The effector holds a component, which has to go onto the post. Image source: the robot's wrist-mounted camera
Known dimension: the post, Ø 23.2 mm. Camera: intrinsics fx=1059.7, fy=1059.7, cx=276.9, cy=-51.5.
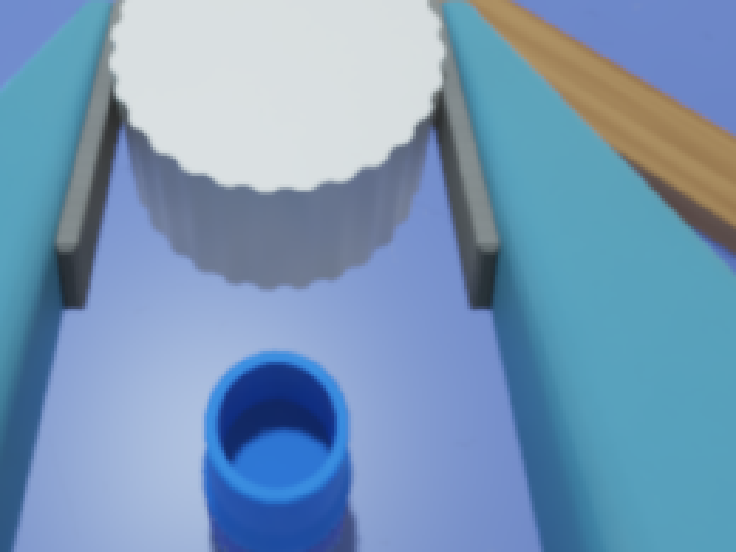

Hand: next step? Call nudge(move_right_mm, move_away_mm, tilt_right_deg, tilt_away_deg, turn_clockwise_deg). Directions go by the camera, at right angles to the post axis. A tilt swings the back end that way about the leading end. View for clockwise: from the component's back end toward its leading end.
nudge(-0.1, 0.2, 0, 0, 0)
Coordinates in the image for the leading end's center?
[277, 151]
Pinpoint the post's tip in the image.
[276, 422]
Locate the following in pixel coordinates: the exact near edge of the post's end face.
[276, 499]
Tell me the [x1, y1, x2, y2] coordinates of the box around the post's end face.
[206, 352, 347, 499]
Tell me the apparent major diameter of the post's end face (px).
148
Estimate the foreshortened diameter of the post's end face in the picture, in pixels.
141
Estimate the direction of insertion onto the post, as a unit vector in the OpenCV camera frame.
[0.00, 0.66, 0.75]
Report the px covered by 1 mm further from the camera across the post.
6.6
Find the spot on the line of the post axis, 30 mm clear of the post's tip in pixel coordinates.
[276, 351]
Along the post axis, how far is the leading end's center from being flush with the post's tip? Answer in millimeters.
83.1 mm
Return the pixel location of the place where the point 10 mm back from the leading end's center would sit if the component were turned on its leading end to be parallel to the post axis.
[277, 95]
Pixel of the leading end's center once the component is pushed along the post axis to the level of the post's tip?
[277, 423]
